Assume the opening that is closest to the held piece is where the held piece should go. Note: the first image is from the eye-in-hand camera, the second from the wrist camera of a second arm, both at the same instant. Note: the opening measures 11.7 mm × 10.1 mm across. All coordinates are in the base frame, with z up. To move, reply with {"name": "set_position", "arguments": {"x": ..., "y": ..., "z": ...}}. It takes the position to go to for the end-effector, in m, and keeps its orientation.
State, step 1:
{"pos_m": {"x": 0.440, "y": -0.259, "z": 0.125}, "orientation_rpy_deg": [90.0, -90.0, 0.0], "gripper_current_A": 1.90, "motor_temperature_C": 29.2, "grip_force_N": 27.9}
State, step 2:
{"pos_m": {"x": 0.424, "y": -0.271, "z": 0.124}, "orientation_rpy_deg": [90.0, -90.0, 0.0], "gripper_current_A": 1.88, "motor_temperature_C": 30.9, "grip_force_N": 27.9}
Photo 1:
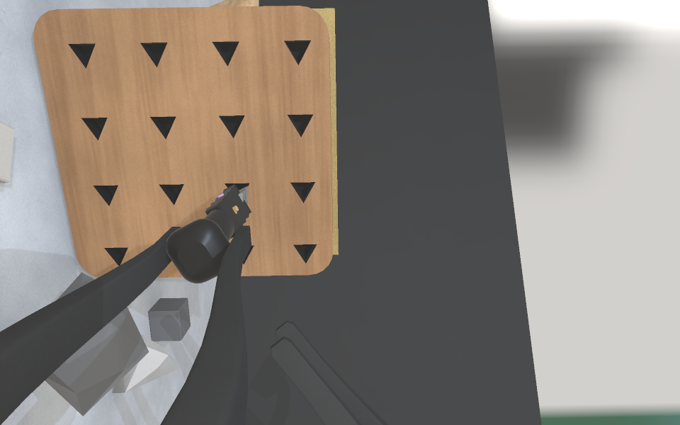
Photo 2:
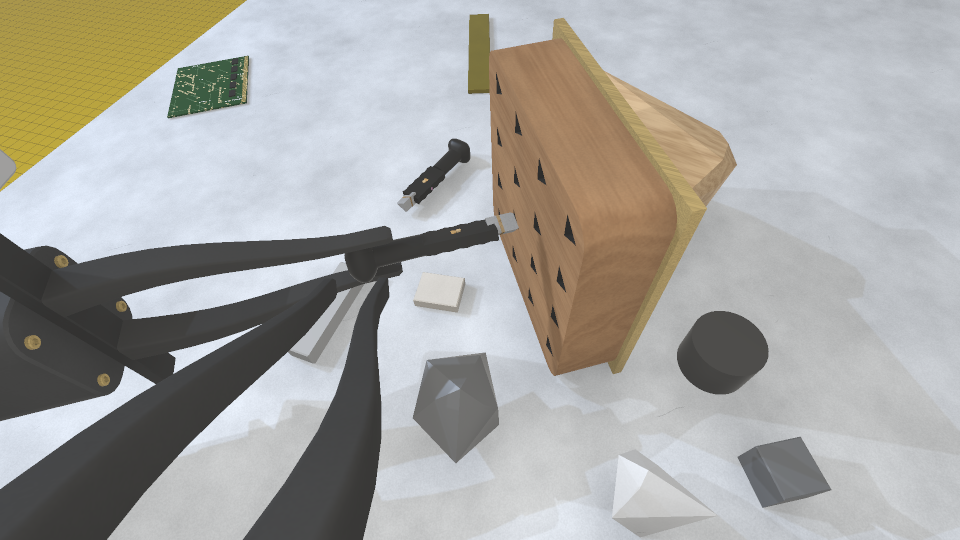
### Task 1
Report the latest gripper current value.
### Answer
1.88 A
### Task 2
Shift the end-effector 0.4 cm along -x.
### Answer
{"name": "set_position", "arguments": {"x": 0.420, "y": -0.271, "z": 0.124}}
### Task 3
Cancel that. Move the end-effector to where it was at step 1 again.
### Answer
{"name": "set_position", "arguments": {"x": 0.440, "y": -0.259, "z": 0.125}}
